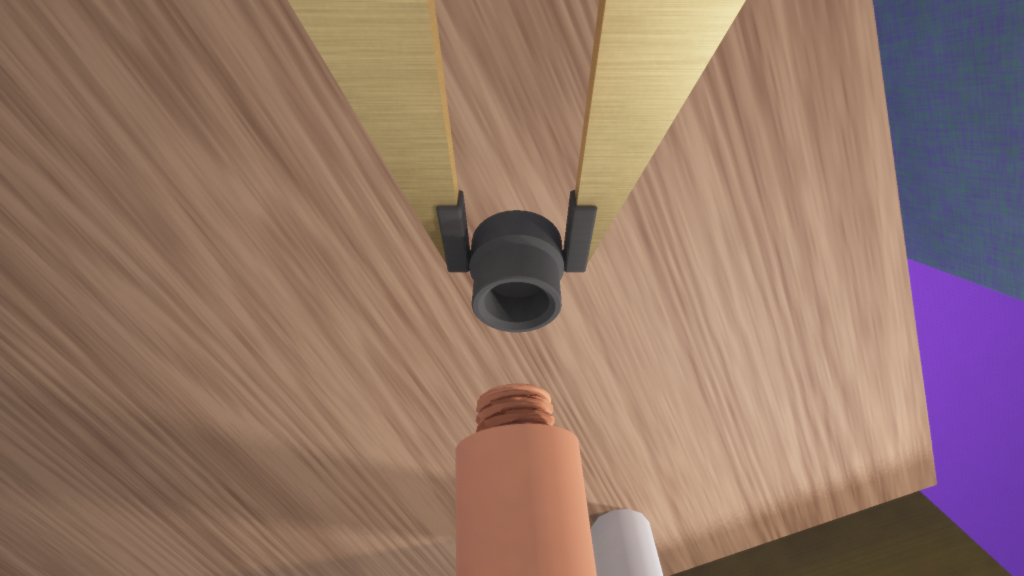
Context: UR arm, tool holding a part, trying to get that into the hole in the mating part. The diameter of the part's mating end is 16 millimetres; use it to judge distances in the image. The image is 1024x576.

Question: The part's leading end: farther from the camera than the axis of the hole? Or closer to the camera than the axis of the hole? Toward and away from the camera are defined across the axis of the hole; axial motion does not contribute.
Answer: closer
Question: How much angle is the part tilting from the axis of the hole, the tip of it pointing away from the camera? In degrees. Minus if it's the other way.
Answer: -0.2
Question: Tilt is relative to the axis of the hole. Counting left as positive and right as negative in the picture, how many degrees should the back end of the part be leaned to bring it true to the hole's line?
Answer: 4.0°
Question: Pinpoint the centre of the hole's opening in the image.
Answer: (516, 307)
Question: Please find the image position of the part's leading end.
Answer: (513, 400)
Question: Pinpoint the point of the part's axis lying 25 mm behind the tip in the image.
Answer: (523, 536)
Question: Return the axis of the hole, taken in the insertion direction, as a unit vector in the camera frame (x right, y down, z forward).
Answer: [0.00, -0.76, 0.65]
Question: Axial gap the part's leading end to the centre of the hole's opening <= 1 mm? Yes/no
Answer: no
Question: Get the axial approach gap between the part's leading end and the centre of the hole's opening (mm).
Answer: 26 mm
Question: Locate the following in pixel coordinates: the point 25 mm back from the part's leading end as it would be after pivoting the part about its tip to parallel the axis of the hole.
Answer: (513, 536)
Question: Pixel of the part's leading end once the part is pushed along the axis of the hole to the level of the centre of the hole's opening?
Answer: (514, 302)
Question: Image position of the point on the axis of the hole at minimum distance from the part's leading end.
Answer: (516, 404)
